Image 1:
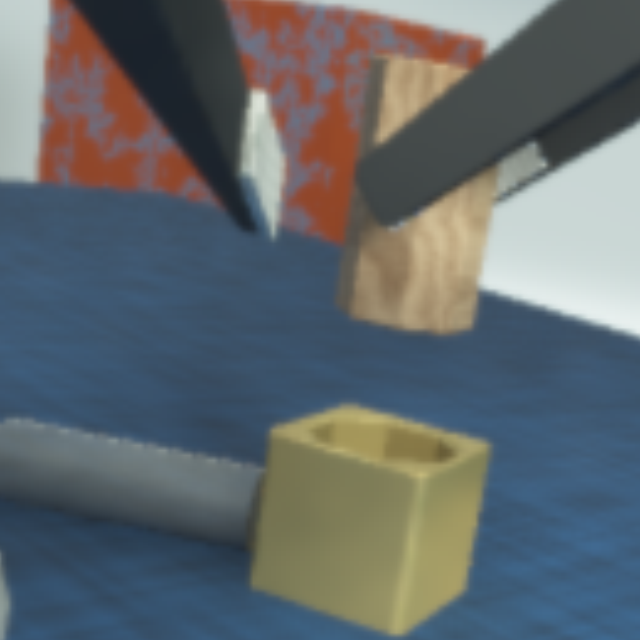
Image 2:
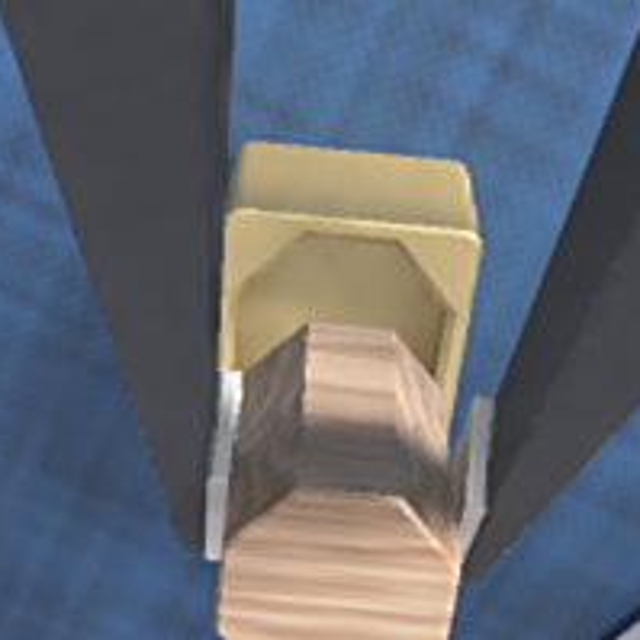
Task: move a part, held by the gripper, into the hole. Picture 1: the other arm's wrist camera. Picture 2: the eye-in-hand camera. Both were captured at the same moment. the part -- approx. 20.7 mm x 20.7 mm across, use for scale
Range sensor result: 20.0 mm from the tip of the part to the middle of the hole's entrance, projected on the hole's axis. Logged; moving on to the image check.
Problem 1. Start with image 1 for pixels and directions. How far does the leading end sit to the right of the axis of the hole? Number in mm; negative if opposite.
-0.1
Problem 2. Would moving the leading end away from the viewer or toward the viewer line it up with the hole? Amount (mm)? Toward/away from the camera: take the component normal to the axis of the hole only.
0.2 mm away
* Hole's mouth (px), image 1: (384, 437)
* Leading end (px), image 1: (402, 318)
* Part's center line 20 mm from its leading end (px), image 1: (423, 193)
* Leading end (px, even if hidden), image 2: (337, 418)
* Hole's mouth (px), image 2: (337, 347)
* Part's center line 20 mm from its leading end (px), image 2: (336, 503)
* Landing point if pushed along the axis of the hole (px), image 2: (339, 347)
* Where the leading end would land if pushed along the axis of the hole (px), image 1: (383, 437)
